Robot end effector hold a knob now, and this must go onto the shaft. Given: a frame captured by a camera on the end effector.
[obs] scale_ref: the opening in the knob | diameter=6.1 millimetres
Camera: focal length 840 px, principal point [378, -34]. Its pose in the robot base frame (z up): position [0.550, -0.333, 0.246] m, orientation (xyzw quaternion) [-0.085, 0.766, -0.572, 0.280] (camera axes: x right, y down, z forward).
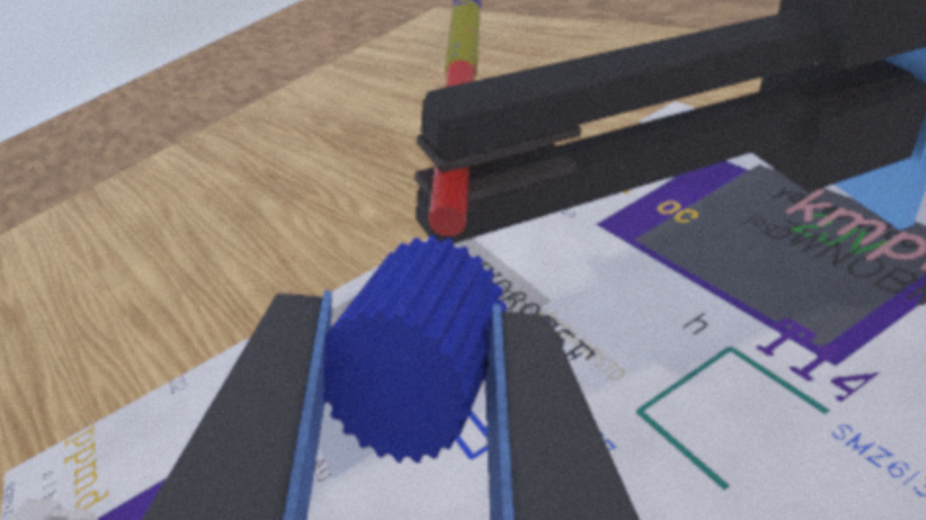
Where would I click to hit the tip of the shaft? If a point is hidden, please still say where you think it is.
[447, 221]
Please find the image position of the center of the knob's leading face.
[439, 301]
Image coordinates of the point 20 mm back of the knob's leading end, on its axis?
[390, 385]
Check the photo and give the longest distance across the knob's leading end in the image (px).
131 px
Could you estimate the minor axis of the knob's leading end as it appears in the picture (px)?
107 px
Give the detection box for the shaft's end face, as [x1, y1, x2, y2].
[429, 206, 465, 236]
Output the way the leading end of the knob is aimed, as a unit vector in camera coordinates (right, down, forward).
[0.36, -0.14, 0.92]
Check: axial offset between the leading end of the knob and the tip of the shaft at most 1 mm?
no
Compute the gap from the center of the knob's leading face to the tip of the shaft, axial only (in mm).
15.1 mm
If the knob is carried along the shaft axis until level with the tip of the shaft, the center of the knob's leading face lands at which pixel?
[446, 229]
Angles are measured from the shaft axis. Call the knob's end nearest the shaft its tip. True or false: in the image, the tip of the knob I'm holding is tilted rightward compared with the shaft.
True
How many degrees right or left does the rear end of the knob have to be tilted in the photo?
14.3° right.
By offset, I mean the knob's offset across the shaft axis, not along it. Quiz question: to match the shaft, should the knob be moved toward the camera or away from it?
Toward it
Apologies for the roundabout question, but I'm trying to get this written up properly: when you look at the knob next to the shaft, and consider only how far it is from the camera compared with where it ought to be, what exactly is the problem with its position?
It's too far from the camera
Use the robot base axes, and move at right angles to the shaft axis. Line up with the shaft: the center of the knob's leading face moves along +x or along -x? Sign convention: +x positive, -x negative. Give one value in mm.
-0.7
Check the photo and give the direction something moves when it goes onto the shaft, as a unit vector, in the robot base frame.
[0.30, -0.95, 0.14]
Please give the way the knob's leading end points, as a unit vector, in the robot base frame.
[0.16, -0.97, -0.17]
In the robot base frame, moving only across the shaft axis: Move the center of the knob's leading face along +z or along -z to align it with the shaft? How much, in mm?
+z, 1.5 mm
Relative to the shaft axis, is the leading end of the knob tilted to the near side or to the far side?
far side
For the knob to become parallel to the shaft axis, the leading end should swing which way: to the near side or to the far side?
near side
